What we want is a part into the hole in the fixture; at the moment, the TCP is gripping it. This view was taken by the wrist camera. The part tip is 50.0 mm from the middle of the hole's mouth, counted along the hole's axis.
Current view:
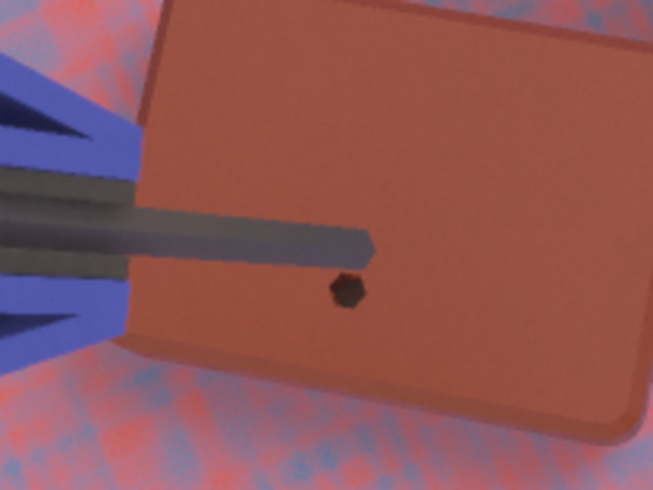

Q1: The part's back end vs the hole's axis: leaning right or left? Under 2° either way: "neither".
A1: Left

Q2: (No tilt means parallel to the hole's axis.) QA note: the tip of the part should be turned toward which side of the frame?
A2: Left

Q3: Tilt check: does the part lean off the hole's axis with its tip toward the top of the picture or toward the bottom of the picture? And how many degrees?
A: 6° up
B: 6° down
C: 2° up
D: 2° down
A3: A

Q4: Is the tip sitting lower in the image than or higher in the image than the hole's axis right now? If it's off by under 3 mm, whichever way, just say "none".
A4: Lower

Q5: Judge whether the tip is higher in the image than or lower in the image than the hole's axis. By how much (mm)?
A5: 4.1 mm lower
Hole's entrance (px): (347, 290)
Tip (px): (356, 249)
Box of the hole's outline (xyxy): [329, 272, 366, 308]
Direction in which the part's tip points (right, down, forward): [0.42, 0.10, 0.90]
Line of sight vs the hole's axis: 11°
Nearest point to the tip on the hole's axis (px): (239, 189)
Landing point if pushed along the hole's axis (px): (438, 337)
